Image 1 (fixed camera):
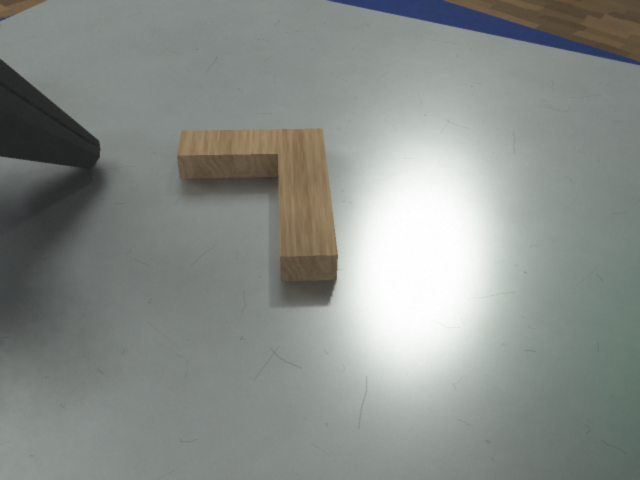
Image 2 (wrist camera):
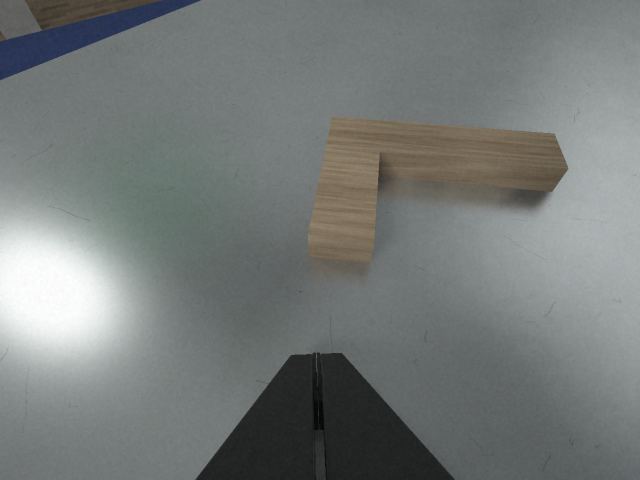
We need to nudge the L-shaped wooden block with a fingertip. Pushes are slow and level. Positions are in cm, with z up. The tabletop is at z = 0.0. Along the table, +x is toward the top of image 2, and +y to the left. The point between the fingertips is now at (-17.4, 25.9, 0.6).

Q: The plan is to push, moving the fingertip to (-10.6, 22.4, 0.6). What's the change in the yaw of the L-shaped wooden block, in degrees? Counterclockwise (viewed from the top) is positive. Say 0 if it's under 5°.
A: 0

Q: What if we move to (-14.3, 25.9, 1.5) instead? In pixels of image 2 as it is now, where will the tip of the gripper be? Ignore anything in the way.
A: (316, 270)
